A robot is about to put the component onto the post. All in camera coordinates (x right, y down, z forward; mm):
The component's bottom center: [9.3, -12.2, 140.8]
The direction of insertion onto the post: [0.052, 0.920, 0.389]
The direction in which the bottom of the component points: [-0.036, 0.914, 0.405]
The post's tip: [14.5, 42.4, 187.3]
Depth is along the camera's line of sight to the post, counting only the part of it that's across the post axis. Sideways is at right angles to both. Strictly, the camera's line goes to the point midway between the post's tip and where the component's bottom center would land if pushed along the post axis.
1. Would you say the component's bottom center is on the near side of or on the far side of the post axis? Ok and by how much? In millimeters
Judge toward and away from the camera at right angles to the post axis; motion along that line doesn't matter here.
near side, 21.6 mm
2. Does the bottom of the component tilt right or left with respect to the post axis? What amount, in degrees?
left, 5 degrees
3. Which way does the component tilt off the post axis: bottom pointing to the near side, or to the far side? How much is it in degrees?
far side, 1 degree
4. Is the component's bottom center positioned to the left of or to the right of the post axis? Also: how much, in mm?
left, 0.5 mm
